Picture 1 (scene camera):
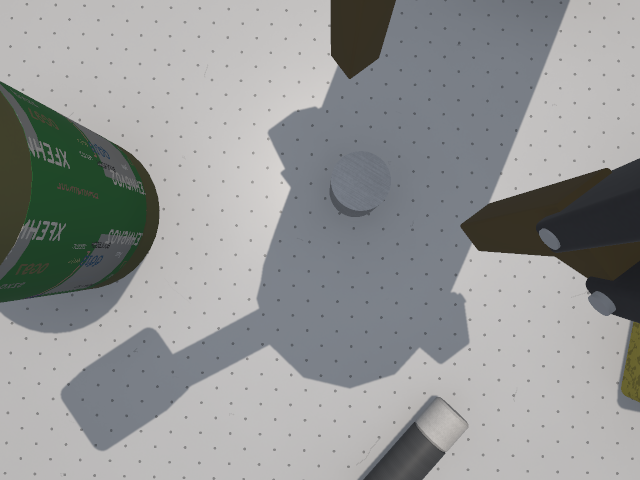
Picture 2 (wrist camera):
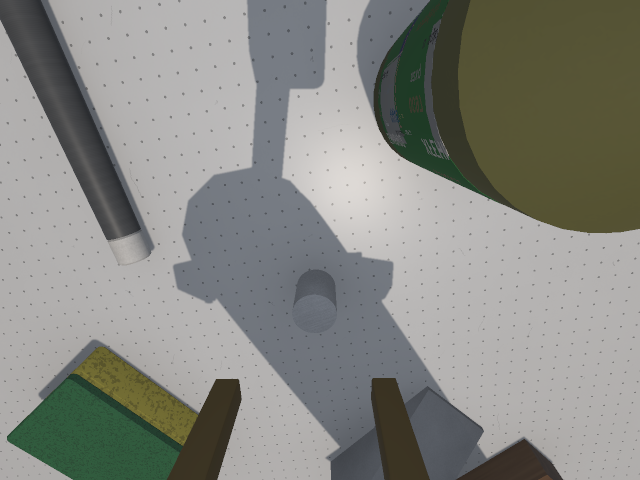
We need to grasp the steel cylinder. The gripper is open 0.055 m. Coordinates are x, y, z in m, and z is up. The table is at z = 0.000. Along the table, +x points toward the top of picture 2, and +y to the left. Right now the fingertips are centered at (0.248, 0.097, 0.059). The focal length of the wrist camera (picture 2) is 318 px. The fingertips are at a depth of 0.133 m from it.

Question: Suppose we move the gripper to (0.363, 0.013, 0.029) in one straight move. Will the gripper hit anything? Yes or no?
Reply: Yes

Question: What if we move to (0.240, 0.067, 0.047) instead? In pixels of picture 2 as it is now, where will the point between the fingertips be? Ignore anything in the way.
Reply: (373, 383)
